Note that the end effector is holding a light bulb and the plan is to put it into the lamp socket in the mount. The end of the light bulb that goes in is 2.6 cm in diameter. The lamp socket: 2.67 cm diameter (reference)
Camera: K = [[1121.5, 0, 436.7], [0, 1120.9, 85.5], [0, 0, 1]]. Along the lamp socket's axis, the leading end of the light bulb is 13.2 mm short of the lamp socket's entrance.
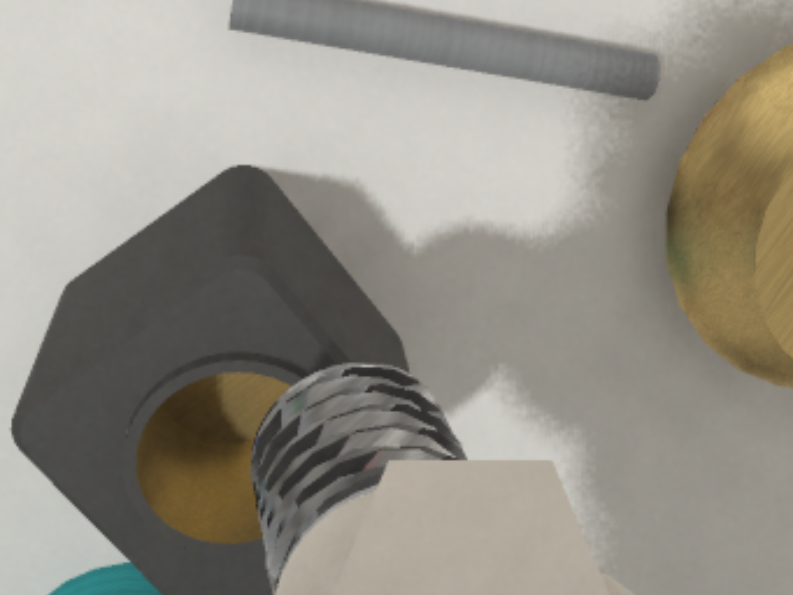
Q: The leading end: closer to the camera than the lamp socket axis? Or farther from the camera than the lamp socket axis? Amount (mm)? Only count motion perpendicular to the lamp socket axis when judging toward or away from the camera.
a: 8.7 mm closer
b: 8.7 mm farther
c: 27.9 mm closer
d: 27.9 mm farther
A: a
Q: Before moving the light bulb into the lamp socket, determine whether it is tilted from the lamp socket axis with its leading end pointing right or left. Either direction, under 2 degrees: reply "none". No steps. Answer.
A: left
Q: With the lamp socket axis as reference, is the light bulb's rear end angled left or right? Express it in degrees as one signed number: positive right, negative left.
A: 7
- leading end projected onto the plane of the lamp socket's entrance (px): (341, 393)
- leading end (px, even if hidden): (348, 446)
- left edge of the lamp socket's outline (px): (136, 469)
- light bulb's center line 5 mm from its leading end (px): (356, 470)
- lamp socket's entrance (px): (234, 459)
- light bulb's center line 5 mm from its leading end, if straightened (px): (351, 468)
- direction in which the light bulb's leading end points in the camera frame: [-0.27, -0.29, 0.92]
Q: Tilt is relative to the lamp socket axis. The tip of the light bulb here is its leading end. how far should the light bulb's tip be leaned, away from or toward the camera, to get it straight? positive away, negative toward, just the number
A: +3°
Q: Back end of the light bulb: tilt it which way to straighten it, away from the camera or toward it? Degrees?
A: Toward the camera, 3°
